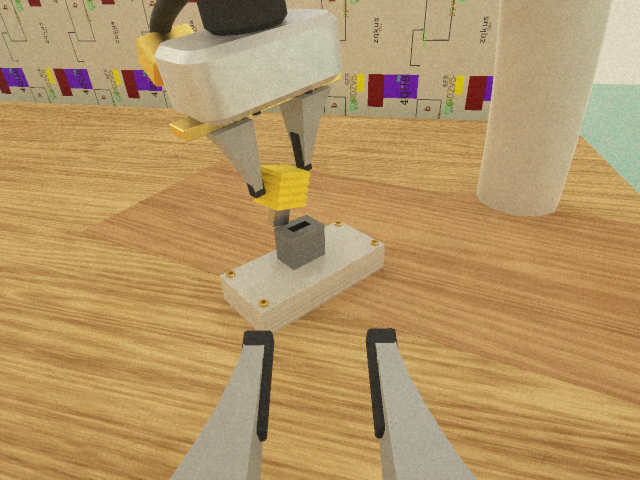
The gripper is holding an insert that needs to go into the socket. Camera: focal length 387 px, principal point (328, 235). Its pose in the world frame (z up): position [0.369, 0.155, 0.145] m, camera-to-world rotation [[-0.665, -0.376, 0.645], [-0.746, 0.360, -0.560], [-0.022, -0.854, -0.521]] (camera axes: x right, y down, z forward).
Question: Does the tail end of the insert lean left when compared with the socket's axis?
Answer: No
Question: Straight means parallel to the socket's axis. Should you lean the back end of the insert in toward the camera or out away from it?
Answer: toward
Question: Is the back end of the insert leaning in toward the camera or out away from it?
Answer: away
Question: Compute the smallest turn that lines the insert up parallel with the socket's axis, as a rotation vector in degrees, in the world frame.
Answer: [-15, -3, 0]
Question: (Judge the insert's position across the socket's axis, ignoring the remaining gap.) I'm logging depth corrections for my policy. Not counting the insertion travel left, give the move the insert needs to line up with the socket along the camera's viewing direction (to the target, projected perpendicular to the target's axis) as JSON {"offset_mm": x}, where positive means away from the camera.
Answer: {"offset_mm": 2.7}
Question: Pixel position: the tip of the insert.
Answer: (277, 224)
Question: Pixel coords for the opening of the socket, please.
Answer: (299, 226)
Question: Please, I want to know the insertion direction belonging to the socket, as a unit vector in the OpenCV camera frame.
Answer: [0.02, 0.85, 0.52]
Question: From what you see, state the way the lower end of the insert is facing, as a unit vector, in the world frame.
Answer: [-0.05, 0.27, -0.96]
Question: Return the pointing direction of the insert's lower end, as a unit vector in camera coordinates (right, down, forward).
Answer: [-0.15, 0.93, 0.32]
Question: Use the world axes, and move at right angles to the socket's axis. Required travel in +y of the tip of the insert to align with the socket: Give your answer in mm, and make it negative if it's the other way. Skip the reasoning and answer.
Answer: -13.2
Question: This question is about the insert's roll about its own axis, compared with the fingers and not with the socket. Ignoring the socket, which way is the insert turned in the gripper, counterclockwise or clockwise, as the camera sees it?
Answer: It's turned counterclockwise in the gripper.
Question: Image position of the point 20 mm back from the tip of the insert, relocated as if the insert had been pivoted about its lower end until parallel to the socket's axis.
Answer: (275, 197)
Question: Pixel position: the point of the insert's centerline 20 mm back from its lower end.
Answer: (281, 195)
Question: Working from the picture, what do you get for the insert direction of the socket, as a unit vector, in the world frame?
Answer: [0.00, 0.00, -1.00]
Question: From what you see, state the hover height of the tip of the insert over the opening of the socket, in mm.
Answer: 4.3
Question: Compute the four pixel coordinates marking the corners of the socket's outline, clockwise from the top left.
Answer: (287, 228), (304, 220), (311, 224), (293, 232)
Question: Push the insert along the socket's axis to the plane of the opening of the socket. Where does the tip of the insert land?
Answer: (278, 230)
